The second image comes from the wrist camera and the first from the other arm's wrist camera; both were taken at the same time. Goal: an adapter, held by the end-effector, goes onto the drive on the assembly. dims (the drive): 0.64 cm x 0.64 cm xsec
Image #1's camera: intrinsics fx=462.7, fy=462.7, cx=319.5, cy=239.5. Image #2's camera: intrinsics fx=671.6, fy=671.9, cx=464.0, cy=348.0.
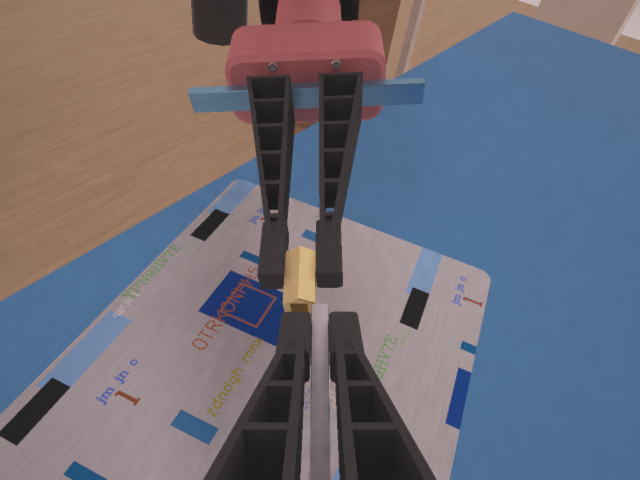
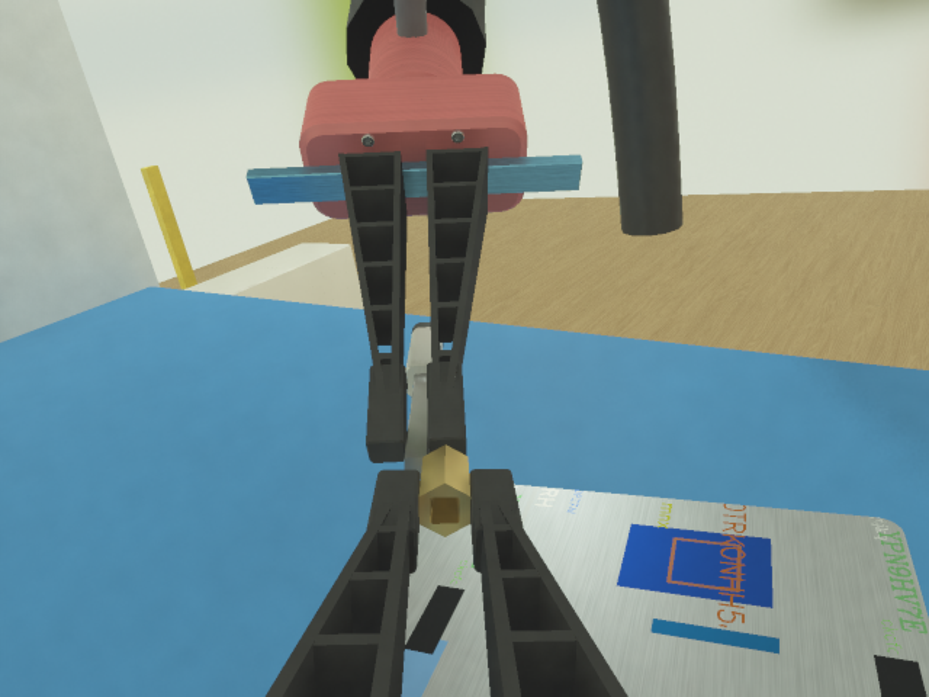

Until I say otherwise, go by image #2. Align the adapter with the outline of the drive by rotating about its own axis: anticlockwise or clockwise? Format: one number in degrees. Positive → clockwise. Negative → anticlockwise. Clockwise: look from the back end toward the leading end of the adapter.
-3
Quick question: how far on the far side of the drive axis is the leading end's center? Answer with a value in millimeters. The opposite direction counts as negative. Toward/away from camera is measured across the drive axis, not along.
-0.4
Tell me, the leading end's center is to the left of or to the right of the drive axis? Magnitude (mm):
right, 7.8 mm
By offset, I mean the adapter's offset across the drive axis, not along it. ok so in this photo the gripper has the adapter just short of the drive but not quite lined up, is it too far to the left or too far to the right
too far to the right
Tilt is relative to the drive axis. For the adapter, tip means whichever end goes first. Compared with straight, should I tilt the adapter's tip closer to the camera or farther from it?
Closer to the camera.
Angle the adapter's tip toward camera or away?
toward
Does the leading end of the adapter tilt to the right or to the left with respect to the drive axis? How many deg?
right, 1 degree
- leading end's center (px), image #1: [299, 307]
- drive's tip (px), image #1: [319, 308]
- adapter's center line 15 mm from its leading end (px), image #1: [300, 273]
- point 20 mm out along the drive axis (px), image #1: [319, 265]
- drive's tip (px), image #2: [416, 468]
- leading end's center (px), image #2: [445, 468]
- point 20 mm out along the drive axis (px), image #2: [413, 506]
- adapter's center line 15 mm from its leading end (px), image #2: [445, 493]
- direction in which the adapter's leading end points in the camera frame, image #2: [-0.02, -0.24, 0.97]
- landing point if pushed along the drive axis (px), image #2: [445, 467]
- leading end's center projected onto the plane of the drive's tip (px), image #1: [299, 308]
